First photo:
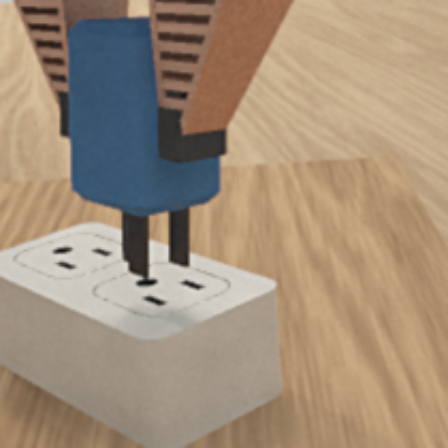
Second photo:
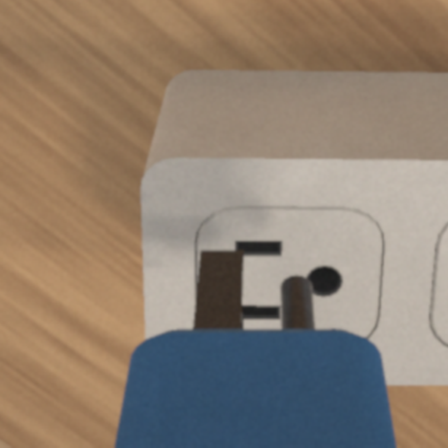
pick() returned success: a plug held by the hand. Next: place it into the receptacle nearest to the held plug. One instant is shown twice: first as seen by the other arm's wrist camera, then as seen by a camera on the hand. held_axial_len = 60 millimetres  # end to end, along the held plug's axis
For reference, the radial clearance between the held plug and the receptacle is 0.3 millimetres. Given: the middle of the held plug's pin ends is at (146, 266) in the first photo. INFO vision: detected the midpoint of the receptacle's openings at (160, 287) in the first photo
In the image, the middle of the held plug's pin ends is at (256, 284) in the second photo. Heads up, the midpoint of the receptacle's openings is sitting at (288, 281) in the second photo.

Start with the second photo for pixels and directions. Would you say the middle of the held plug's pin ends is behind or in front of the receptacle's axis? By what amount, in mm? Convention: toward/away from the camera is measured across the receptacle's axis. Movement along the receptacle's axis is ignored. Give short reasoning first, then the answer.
The second photo: tip at (256, 284), receptacle at (288, 281)
The first photo: tip at (146, 266), receptacle at (160, 287)
Let g be the gap along the axis, d the offset away from the second photo's camera, and s the offset to the right in the second photo
s ≈ -5.0 mm
In the second photo it looks 0.3 mm out along the axis: 0.66 g + 0.75 d + 0.02 s = 0.3
In the first photo it looks 5.7 mm out along the axis: 0.92 g + 0.24 d + 0.29 s = 5.7
Solving: g = 9.9 mm, d = -8.2 mm
Final answer: In front, 8.2 mm
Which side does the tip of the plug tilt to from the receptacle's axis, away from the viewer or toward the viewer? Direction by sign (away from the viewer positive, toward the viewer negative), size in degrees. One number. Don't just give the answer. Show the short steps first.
If it were straight, the plug would be seen about 41° from end-on
It's seen about 48° from end-on
Its back end leans 48 - 41 = 7° away from the viewer, so its tip points toward the viewer
Final answer: -7
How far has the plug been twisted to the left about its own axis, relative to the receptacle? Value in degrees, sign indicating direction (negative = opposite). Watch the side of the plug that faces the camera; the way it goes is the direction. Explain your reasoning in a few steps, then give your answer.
Across its tip, its midline runs from (202, 284) to (311, 284)
Matched to the receptacle, that would run from (202, 284) to (311, 284)
So it's rolled about 0°
Final answer: 0
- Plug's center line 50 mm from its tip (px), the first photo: (144, 63)
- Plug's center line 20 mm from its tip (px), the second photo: (256, 416)
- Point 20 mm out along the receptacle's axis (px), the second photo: (293, 385)
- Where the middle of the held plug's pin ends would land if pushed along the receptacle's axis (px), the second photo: (257, 240)
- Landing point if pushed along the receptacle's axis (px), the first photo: (150, 302)
